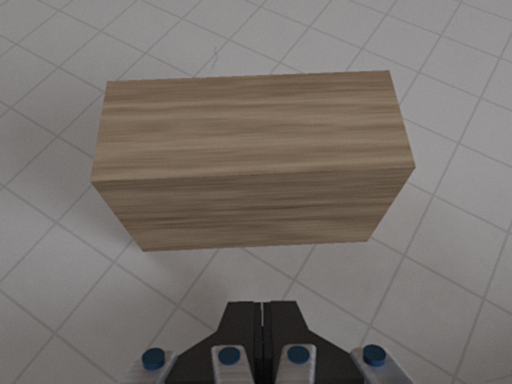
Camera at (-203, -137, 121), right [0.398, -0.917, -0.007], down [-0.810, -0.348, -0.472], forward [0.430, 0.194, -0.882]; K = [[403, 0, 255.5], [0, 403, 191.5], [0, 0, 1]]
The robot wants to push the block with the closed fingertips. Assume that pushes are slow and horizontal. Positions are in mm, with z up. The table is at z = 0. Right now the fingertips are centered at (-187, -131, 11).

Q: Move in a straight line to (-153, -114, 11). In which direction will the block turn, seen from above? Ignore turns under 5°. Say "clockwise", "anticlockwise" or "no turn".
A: no turn
